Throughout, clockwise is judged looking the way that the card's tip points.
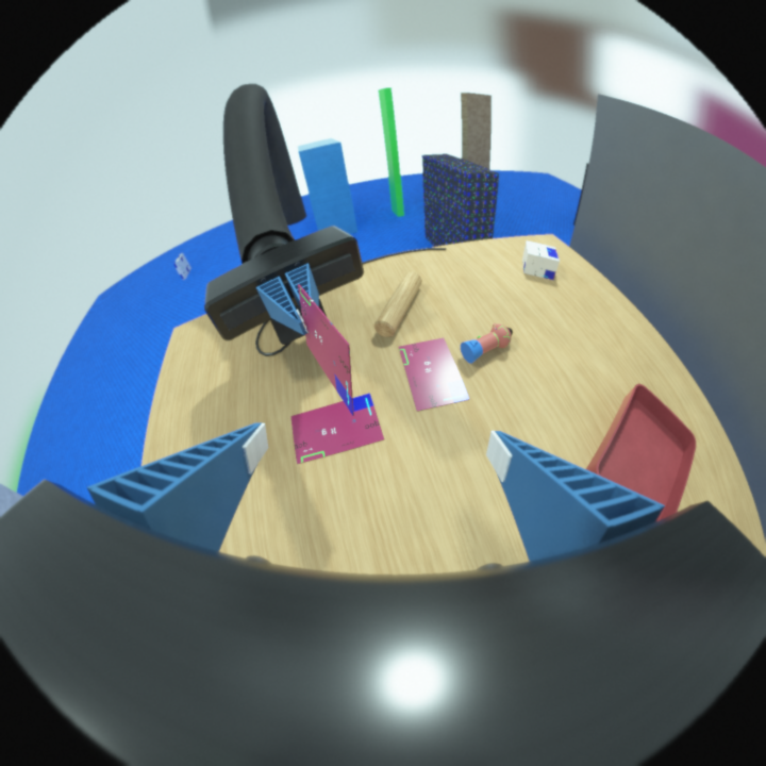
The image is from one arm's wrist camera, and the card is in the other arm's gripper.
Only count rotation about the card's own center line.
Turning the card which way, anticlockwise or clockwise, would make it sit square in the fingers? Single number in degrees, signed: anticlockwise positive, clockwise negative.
-12
